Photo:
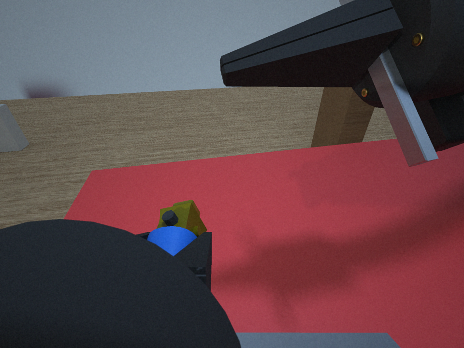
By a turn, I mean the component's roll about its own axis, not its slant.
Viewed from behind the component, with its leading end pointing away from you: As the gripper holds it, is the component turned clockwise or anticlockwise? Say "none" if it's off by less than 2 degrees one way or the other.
anticlockwise
